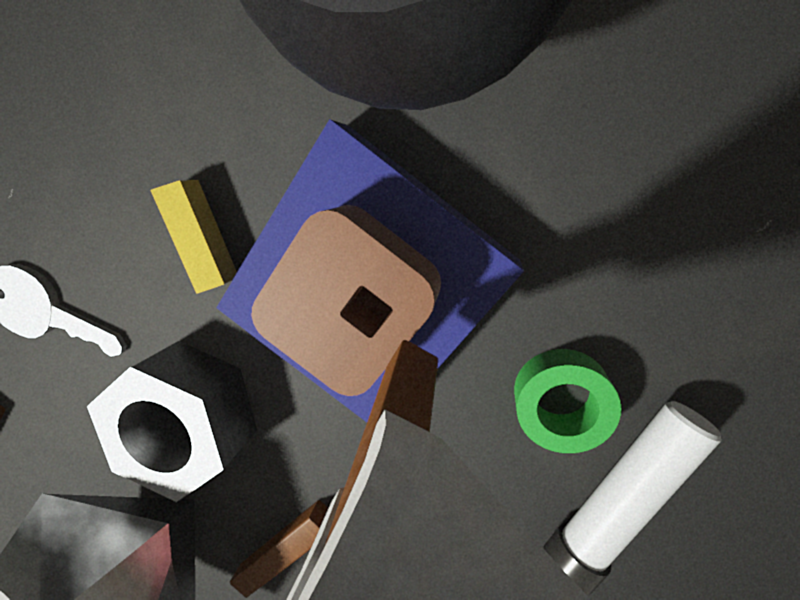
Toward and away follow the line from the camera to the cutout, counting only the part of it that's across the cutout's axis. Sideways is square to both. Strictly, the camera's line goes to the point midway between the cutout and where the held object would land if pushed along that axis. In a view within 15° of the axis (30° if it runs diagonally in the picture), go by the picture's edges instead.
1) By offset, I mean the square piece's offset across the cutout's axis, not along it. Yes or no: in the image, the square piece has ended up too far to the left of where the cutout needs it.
No
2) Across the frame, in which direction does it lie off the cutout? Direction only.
right
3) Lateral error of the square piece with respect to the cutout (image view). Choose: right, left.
Right
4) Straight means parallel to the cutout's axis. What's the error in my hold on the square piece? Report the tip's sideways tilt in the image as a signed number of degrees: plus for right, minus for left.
-4°
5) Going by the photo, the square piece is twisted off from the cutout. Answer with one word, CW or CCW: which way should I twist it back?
CW
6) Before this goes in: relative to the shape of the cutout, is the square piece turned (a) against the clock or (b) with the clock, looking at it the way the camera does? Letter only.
a
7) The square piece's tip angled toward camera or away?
toward
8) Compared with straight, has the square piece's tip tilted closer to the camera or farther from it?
Closer to the camera.
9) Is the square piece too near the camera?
No
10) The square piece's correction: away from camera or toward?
Toward the camera.
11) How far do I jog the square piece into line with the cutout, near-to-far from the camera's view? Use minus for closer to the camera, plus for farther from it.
-4 mm
